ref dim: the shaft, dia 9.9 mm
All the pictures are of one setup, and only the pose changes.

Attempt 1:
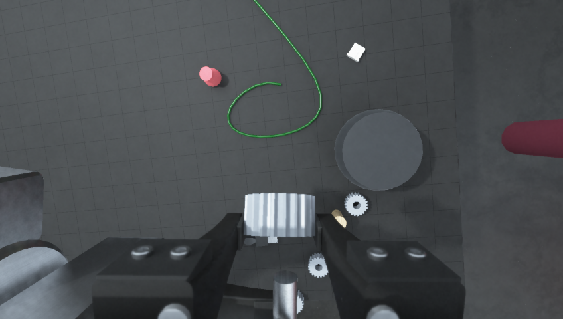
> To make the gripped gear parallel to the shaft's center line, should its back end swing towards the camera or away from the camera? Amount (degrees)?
20° towards

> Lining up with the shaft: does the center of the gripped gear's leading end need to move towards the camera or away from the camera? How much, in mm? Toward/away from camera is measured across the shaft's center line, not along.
2.9 mm towards

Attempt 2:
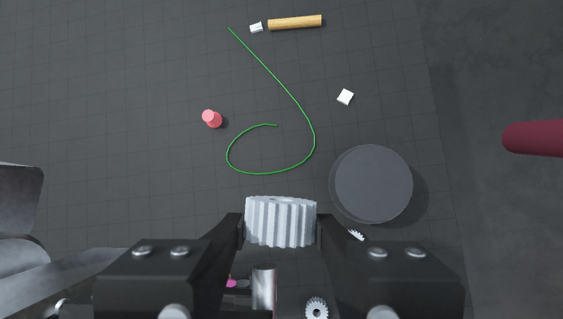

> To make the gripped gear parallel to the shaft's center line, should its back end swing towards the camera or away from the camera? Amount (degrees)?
3° away

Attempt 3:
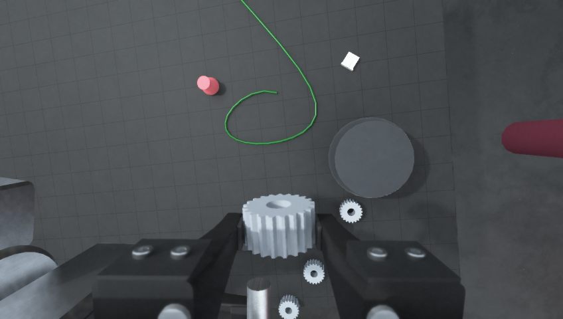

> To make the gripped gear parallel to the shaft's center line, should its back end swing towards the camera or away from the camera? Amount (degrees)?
3° away

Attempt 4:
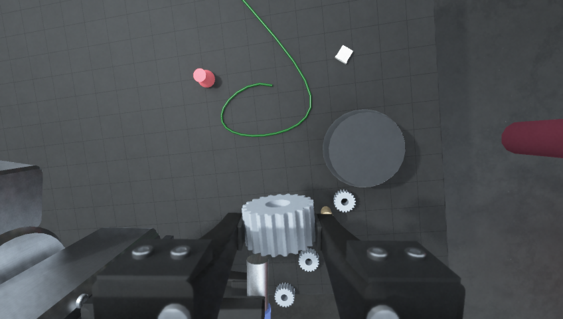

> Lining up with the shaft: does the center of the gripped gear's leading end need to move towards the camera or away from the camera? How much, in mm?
9.6 mm away
